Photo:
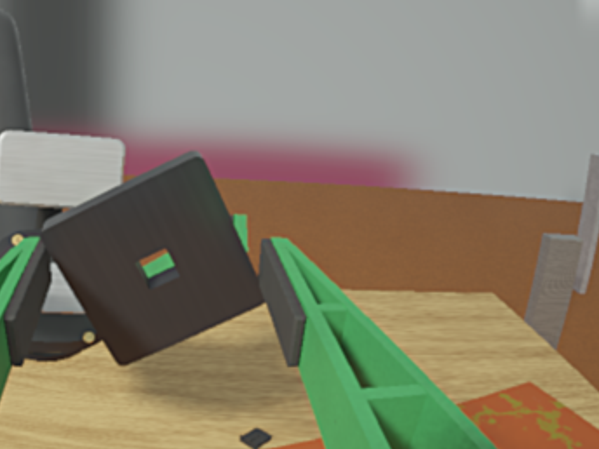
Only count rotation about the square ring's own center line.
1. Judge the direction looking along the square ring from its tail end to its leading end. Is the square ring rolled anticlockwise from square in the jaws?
yes

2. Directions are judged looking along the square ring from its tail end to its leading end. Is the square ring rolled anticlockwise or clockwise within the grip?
anticlockwise

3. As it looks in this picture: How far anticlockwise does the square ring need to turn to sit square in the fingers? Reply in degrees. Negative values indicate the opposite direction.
-26
